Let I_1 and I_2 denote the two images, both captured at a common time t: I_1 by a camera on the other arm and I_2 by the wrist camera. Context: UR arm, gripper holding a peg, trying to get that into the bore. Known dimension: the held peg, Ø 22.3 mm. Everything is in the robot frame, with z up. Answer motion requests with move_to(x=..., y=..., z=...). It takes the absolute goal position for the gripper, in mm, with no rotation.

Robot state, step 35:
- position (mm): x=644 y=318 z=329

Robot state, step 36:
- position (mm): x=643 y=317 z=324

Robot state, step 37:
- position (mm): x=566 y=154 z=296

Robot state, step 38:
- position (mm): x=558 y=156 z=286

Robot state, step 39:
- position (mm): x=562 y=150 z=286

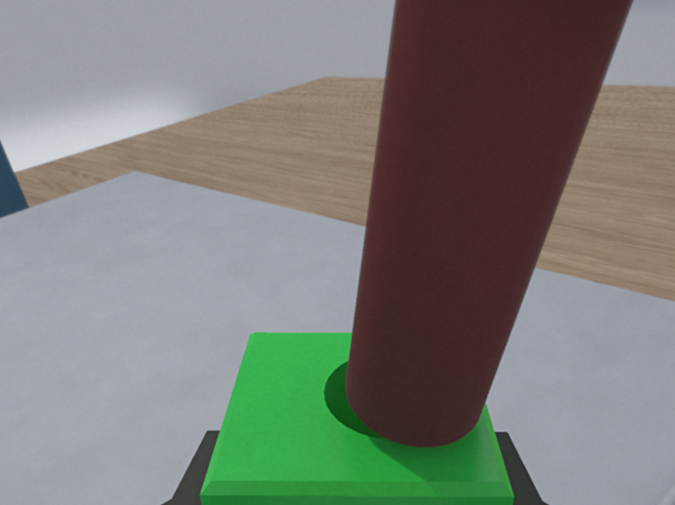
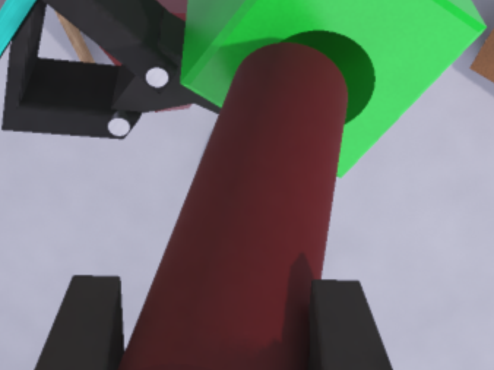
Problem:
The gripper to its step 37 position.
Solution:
move_to(x=566, y=154, z=296)
